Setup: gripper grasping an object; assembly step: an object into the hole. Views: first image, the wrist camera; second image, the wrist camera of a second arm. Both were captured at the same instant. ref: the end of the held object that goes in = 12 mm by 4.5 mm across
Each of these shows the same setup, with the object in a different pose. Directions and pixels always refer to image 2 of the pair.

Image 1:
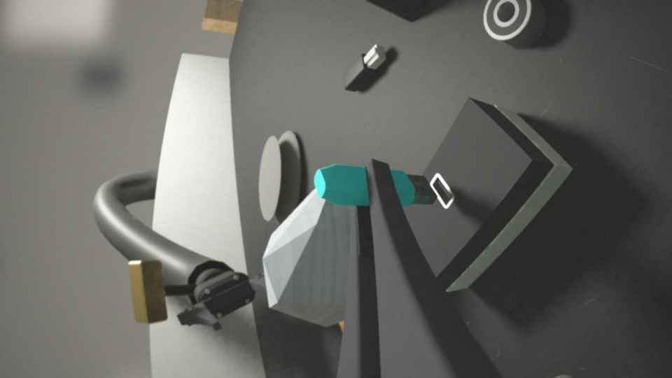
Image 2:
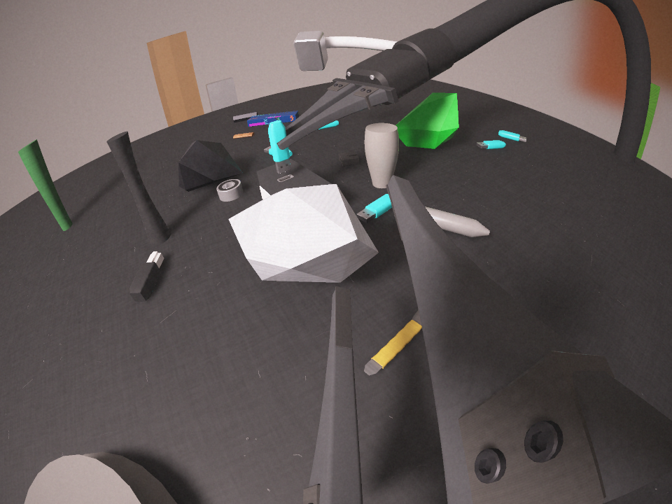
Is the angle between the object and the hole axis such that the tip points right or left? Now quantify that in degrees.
0°

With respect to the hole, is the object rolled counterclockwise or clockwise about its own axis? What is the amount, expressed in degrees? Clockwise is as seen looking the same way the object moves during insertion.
0°

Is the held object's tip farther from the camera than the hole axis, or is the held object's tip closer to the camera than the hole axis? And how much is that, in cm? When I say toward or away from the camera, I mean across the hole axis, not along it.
0.0 cm

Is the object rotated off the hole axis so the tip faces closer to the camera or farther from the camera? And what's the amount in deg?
0°

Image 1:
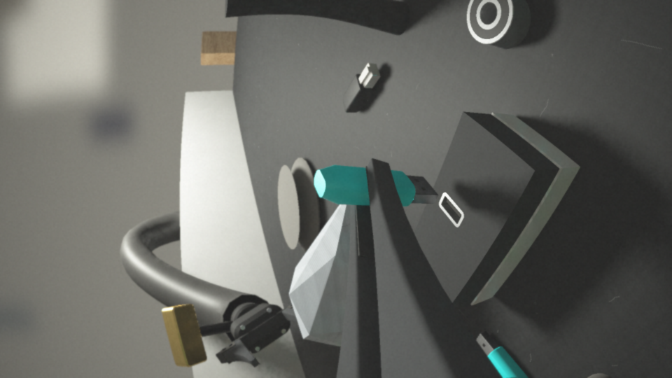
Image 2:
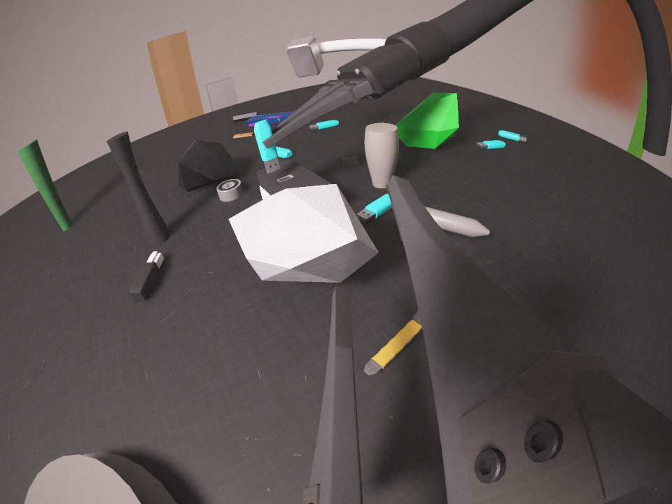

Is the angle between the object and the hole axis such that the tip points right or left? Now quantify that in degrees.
Right, 4°

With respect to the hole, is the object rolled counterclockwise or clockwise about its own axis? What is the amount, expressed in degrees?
0°

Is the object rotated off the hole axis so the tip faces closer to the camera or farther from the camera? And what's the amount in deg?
Closer, 7°

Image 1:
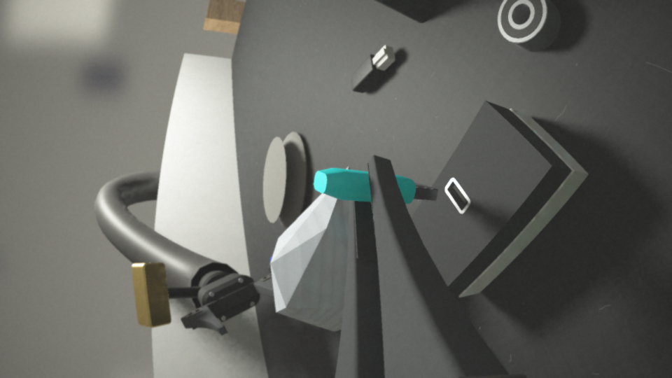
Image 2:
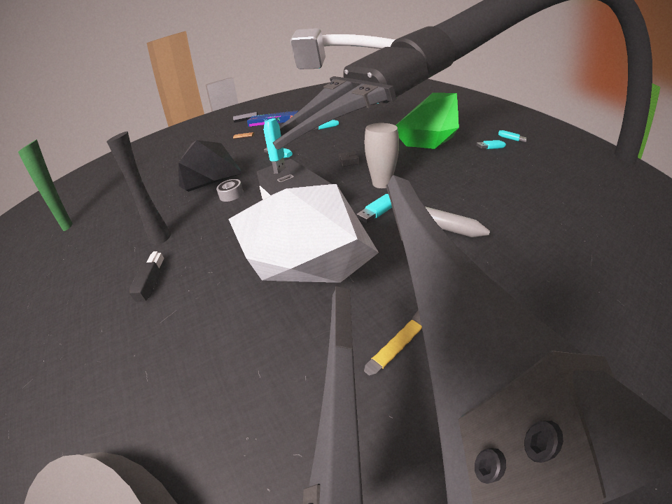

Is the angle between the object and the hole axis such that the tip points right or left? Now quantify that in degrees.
0°

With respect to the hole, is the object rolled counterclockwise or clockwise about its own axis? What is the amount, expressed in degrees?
Counterclockwise, 31°

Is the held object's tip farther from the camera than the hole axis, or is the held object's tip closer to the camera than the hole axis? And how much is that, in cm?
Closer, 0.5 cm

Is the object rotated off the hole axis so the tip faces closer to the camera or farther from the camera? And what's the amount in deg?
Closer, 2°
